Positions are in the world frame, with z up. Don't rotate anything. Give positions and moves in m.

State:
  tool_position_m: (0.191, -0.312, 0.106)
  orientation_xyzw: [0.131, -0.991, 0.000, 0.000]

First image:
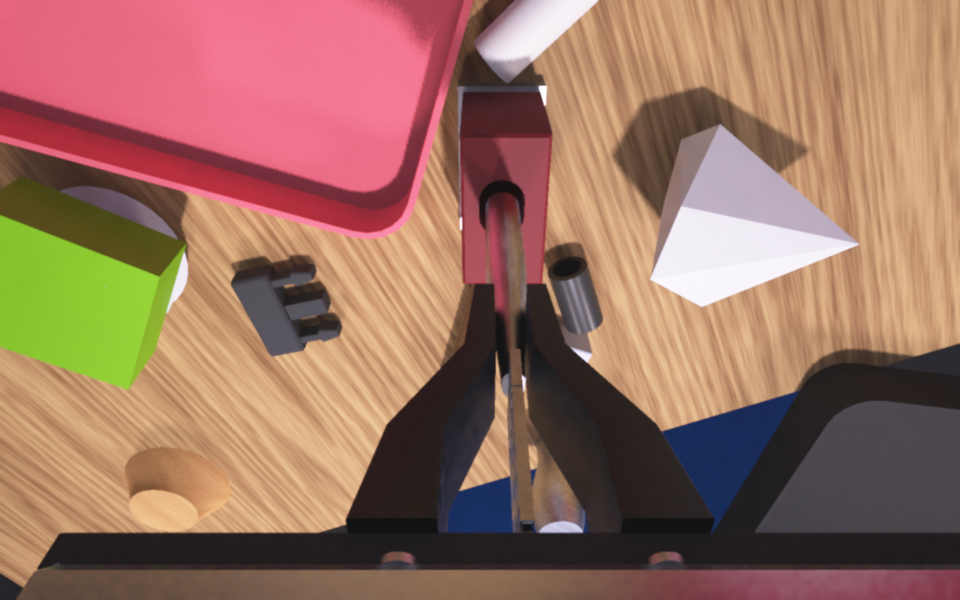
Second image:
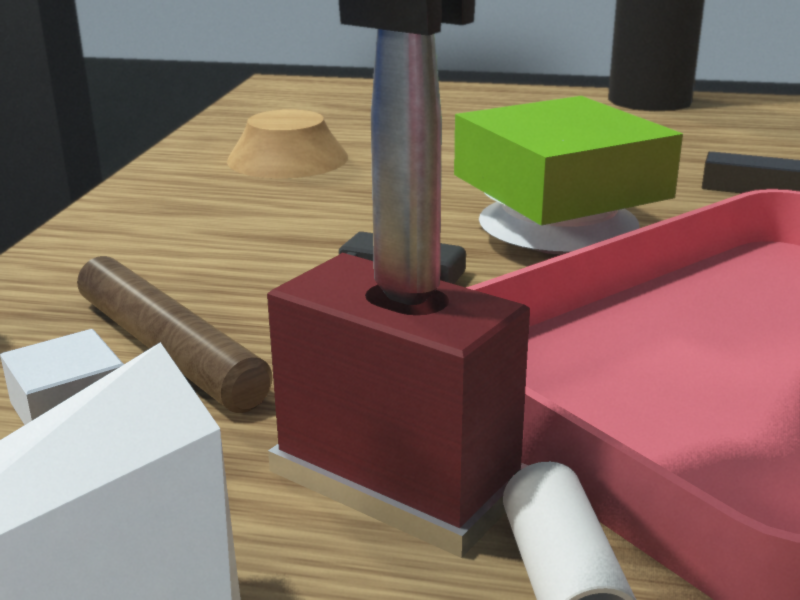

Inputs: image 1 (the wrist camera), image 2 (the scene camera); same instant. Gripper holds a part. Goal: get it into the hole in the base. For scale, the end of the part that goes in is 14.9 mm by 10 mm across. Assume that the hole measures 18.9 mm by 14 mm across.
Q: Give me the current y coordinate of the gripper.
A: -0.312
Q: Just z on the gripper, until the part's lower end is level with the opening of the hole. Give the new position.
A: (0.191, -0.312, 0.106)
